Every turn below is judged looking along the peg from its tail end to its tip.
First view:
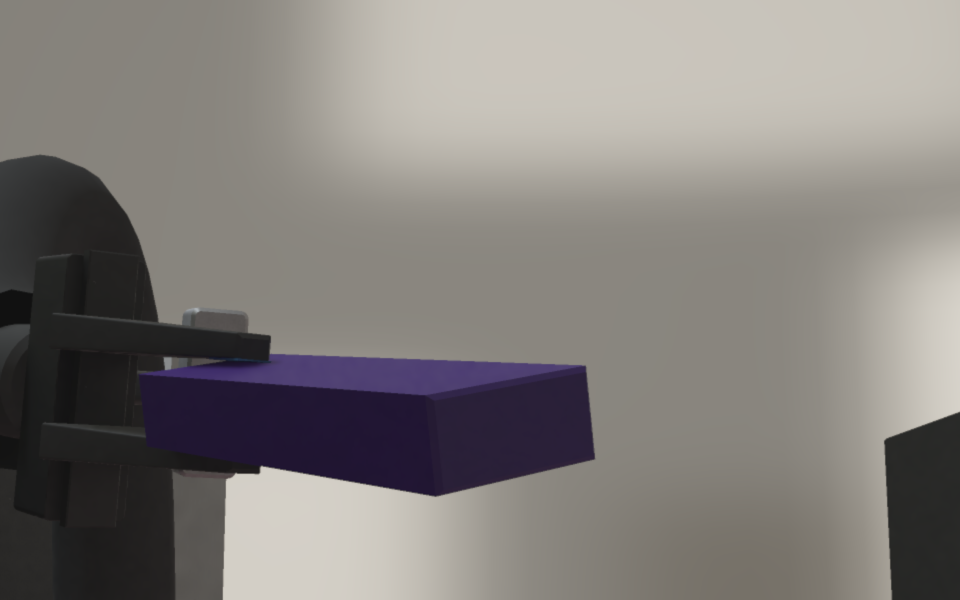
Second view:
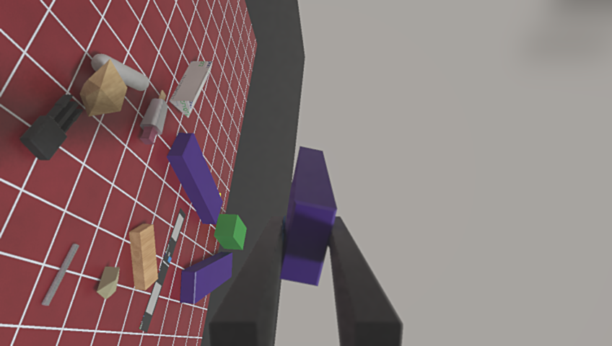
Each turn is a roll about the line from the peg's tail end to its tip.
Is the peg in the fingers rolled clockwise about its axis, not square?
Yes

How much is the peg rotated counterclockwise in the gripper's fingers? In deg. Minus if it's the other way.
-12.1

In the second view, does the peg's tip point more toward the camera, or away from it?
Away
